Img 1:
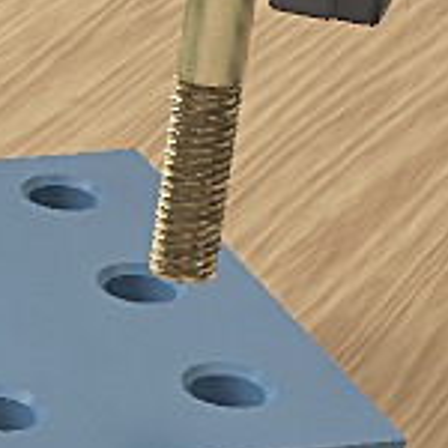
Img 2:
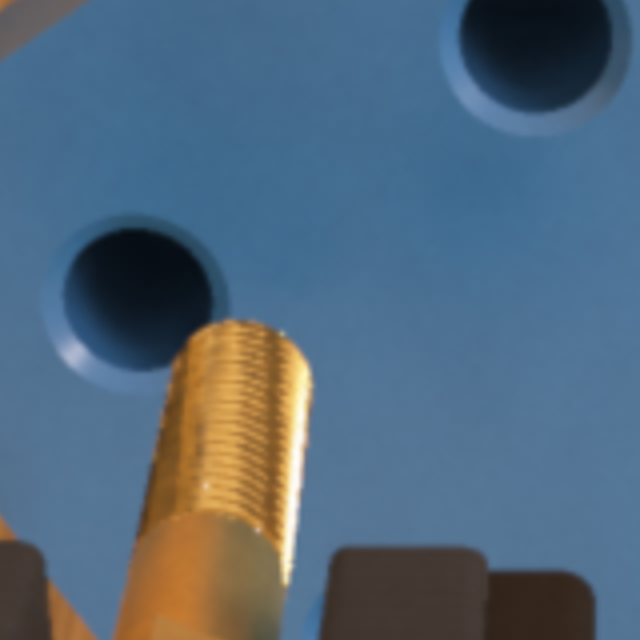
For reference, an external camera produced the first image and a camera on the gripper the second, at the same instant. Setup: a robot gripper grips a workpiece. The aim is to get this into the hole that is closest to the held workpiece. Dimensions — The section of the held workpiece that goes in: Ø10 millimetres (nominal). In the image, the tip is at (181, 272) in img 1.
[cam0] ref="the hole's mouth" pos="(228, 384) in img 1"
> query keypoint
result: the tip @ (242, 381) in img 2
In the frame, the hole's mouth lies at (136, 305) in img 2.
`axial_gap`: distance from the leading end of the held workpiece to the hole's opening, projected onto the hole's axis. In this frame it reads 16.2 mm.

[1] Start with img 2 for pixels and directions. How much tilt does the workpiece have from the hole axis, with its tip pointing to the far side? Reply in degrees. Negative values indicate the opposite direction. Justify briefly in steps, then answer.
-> Tip at (242, 381)
30 mm back along its center line: (207, 580)
If it were straight, that would be at (206, 535)
The difference has a component of 44.2 px to the far side
At about 15.13 px/mm, that's 44.2 / 15.13 = 2.9 mm
Its tail end leans asin(2.9 / 30) = 6° that way, so its tip points to the near side
So: -6

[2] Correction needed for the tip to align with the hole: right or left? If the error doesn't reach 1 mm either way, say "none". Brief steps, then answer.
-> Tip at (242, 381), hole at (136, 305)
Gap along the axis ≈ 16.2 mm
Pushed straight in, it lands at (257, 314)
Its miss has a component of 118.8 px right
Scale that way ≈ 13.5 px/mm
Offset = 118.8 / 13.5 = 8.8 mm
So: Left

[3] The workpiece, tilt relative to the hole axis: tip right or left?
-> Left
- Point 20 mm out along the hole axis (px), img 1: (245, 262)
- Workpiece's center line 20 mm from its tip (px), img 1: (200, 142)
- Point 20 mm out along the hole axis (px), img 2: (106, 389)
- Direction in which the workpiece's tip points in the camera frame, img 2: [-0.04, -0.48, 0.88]
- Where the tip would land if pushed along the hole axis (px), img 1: (168, 371)
